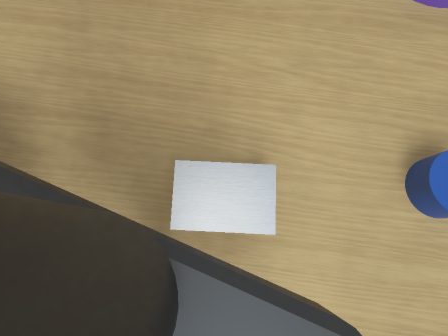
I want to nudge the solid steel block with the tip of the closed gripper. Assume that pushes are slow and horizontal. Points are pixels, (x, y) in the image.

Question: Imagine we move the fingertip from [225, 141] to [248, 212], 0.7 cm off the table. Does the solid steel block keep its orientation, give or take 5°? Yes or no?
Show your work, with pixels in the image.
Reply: In the image, it goes mostly down.
The center of mass is at [223, 198].
The push's line passes right of the center of mass.
Pushing down, right of the center of mass, turns it clockwise.
Answer: No
